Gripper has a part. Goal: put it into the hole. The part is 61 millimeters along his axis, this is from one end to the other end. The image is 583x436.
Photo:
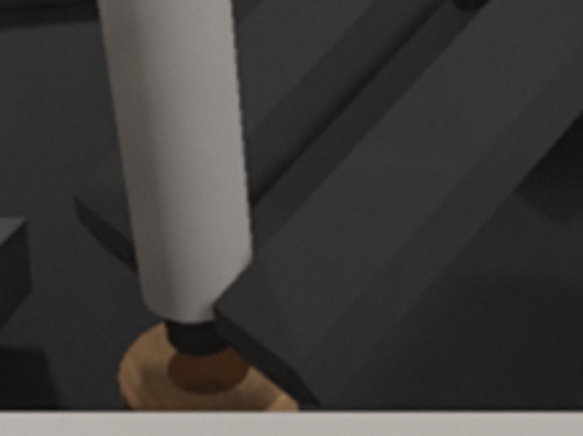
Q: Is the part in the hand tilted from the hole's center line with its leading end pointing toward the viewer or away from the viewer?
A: toward
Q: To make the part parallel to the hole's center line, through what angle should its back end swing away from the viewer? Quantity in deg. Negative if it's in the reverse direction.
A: -3
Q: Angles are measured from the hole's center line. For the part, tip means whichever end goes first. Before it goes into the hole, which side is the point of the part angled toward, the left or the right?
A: It's angled toward the right.
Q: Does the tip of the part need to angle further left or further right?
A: Further left
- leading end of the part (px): [203, 334]
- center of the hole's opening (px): [208, 366]
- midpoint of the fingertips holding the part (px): [182, 307]
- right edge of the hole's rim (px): [249, 363]
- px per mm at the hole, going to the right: 8.4
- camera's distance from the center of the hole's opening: 14.7 cm
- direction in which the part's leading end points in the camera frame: [0.02, 0.82, 0.57]
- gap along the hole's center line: 5.5 mm
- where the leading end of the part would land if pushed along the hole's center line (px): [206, 368]
